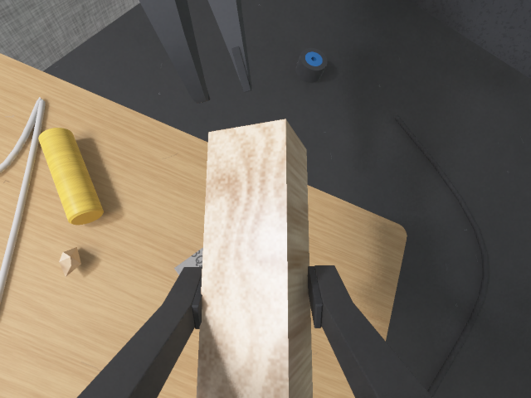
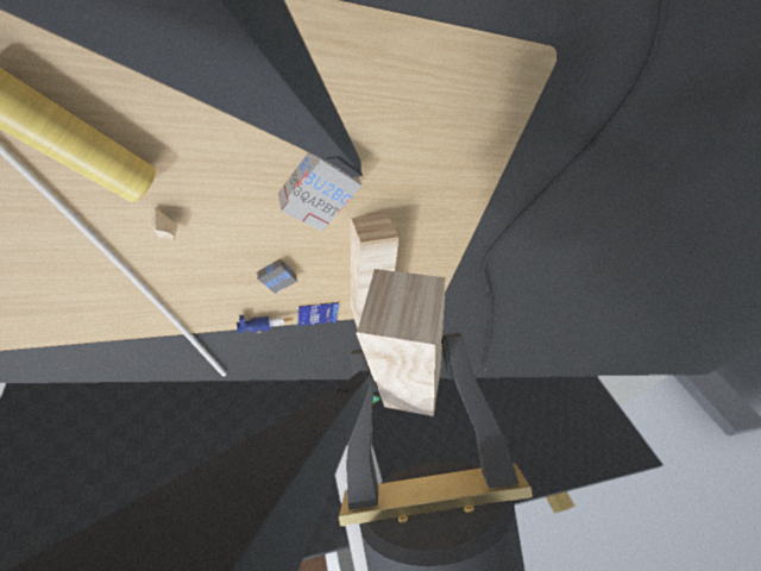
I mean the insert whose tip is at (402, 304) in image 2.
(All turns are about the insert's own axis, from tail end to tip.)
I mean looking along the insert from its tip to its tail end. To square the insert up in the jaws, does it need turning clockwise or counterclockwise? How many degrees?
counterclockwise, 19.8 deg

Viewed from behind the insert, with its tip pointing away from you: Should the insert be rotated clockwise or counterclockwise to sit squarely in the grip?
clockwise

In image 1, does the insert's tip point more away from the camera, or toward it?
away
